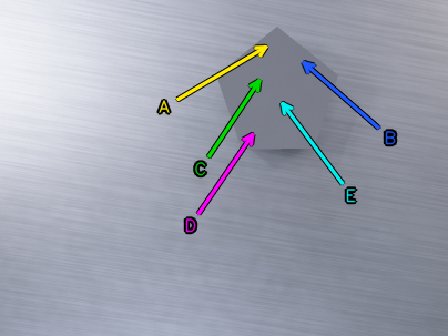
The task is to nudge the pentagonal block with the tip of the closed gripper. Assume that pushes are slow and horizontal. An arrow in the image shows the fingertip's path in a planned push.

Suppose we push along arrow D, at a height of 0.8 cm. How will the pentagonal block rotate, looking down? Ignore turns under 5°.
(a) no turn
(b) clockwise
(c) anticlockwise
a
